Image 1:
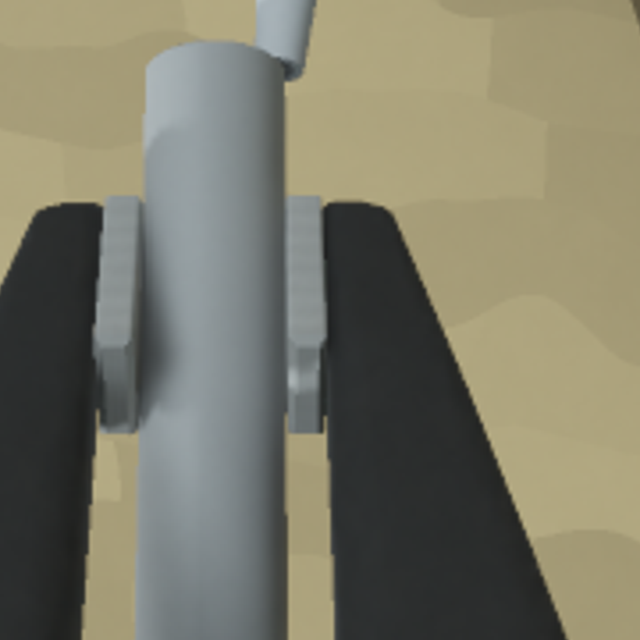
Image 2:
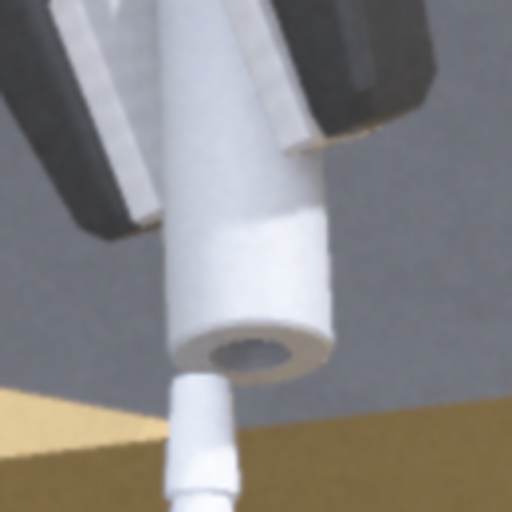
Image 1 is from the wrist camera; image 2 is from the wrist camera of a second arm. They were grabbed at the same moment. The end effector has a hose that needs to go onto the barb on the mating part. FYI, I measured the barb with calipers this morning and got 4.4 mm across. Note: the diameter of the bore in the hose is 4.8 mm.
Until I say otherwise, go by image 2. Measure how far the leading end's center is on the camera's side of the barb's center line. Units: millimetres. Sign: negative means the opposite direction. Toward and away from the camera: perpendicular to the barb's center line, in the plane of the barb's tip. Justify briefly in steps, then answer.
Image 2: leading end at (250, 355), barb at (201, 382)
Image 1: leading end at (215, 69), barb at (279, 70)
Let g be the gap along the axis, d the offset away from image 2's camera, and s the offset to the right in image 2
s ≈ 2.9 mm
In image 2 it looks 1.5 mm out along the axis: 0.96 g - 0.28 d = 1.5
In image 1 it looks -4.3 mm across the axis (right is positive): 0.71 d - 0.7 s = -4.3
Solving: g = 0.6 mm, d = -3.2 mm
So: 3.2
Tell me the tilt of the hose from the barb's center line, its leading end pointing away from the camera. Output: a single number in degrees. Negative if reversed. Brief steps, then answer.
Leading end at (250, 355)
10 mm back along its center line: (243, 197)
If it were straight, that would be at (249, 190)
The difference has a component of 6.2 px away from the camera
At about 6.17 px/mm, that's 6.2 / 6.17 = 1.0 mm
Its back end leans asin(1.0 / 10) = 6° that way, so its leading end points toward the camera
So: -6
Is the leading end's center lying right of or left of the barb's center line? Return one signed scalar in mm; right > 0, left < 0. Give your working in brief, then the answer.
Leading end at (250, 355), barb at (201, 382)
Gap along the axis ≈ 0.6 mm
Pushed straight on, it lands at (250, 366)
Its miss has a component of 49.2 px right
Scale that way ≈ 17.2 px/mm
Offset = 49.2 / 17.2 = 2.9 mm
So: 2.9
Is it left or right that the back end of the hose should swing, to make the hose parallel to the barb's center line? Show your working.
Leading end at (250, 355)
10 mm back along its center line: (243, 197)
If it were straight, that would be at (249, 190)
The difference has a component of 5.6 px left
At about 17.11 px/mm, that's 5.6 / 17.11 = 0.3 mm
Its back end leans asin(0.3 / 10) = 2° that way, so its leading end points right
So: right
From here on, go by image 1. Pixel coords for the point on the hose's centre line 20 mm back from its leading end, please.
(213, 347)
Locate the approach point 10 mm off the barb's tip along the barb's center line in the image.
(265, 201)
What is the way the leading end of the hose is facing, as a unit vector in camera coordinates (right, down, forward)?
[0.00, -0.93, 0.36]
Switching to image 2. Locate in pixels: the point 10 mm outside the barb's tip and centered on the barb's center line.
(201, 220)
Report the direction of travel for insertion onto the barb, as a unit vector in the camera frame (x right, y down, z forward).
[0.00, 0.99, -0.17]
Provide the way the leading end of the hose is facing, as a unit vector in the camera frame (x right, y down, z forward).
[0.03, 0.96, -0.27]
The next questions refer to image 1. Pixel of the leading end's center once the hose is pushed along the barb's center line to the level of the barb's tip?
(216, 62)
